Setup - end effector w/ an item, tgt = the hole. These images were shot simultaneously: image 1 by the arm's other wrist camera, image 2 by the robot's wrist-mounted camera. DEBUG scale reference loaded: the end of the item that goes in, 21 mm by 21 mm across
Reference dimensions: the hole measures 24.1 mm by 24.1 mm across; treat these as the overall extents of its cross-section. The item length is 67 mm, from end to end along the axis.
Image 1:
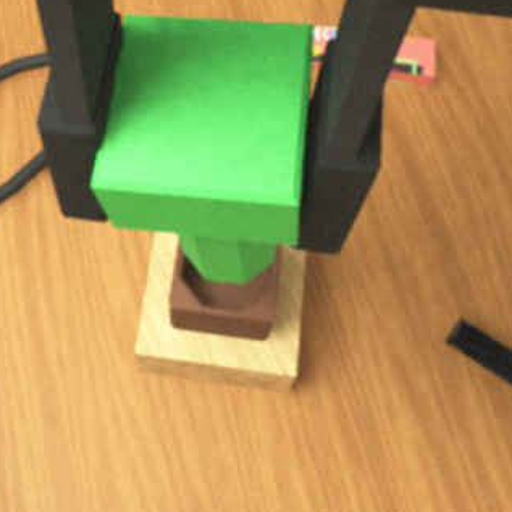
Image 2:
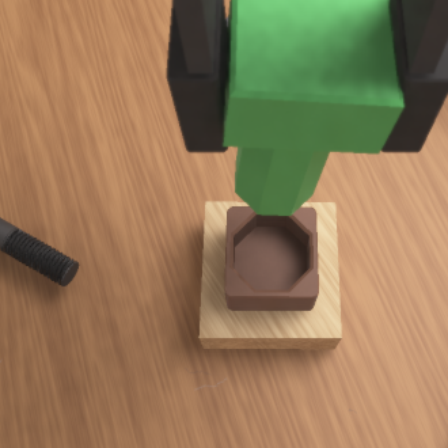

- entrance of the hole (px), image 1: (227, 264)
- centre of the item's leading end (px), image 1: (230, 237)
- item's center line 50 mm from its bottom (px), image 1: (213, 145)
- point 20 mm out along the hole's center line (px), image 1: (230, 237)
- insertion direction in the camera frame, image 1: [0.02, 0.45, 0.89]
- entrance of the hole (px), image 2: (271, 250)
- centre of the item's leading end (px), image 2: (273, 178)
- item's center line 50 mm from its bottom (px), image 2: (302, 76)
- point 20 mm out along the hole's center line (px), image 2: (273, 231)
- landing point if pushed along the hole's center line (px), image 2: (270, 224)
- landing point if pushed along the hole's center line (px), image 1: (224, 293)

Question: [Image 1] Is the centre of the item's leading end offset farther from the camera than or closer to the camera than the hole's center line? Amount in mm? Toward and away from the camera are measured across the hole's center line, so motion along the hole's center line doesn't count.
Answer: closer, 8.3 mm

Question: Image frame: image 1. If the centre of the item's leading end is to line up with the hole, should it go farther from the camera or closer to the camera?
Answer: farther

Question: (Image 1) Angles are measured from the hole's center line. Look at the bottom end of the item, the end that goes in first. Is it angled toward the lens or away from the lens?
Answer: away

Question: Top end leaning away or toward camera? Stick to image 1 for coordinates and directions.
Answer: toward

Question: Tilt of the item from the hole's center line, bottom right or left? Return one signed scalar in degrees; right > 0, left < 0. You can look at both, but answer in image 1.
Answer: +6

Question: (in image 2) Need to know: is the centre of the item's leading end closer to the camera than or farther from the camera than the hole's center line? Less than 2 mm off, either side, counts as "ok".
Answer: farther

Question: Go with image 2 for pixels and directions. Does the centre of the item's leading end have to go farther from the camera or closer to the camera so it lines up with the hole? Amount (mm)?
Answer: closer, 8.3 mm
